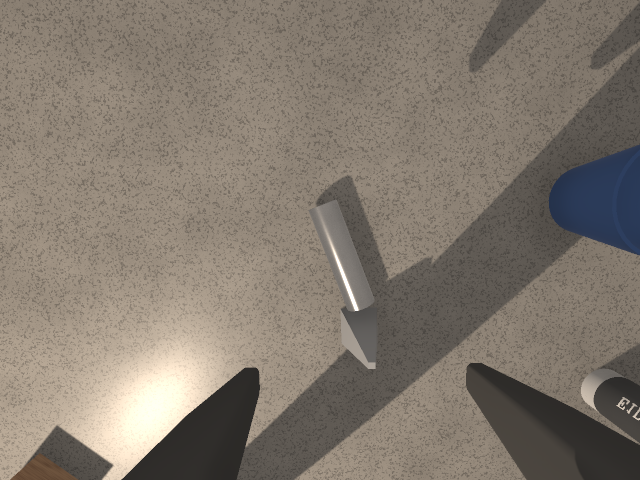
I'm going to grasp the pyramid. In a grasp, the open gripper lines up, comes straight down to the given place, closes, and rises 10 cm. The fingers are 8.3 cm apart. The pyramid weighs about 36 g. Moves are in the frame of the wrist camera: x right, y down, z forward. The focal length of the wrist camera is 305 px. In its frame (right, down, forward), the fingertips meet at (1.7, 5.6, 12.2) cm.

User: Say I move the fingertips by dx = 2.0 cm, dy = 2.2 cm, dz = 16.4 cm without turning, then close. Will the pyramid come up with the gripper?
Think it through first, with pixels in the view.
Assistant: Open fingertips: (315, 323) and (404, 321)
Their height above the table: 2.2 cm
Way in: clear.
The fingers overlap it by 3.9 cm from their tips.
Width at the pads: 2.7 cm
Once gripped, the pads press on it about 10° from head-on.
Weight: about 36 g
Center of mass: (362, 334), 1.0 cm horizontally from the middle of where it's gripped
The pads can hold that.
Answer: Yes

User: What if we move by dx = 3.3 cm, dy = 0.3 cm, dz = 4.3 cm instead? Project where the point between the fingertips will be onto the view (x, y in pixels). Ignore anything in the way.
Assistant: (412, 348)

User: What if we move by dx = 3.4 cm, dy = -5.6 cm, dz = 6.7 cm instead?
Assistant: (402, 239)
